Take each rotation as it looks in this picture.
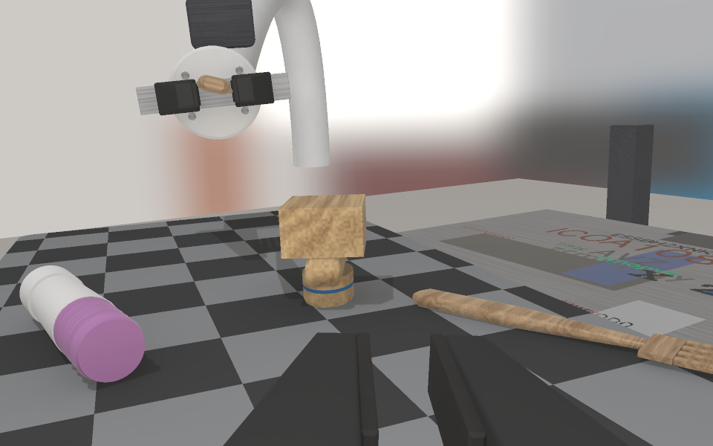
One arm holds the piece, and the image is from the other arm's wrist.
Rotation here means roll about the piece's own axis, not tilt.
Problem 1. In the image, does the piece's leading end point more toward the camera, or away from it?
Toward

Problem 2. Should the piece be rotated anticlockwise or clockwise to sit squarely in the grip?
Anticlockwise
